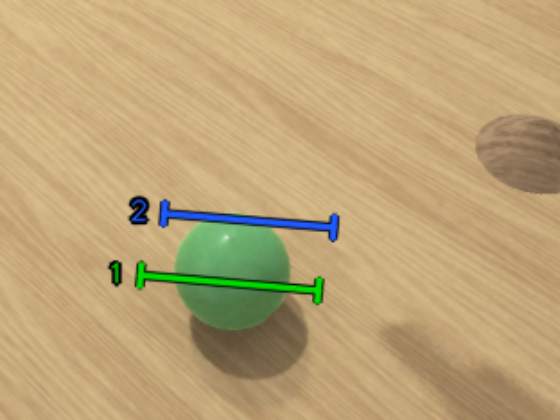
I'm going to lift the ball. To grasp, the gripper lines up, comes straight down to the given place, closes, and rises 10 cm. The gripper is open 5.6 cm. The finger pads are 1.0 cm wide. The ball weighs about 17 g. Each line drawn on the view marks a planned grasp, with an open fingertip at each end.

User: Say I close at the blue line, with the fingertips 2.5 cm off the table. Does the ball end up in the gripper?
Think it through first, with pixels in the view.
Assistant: Open fingertips: (164, 213) and (333, 227)
Way in: clear.
The fingers overlap it by 0.9 cm from their tips.
They meet a corner or a slope.
That's too steep for friction to hold.
Answer: No
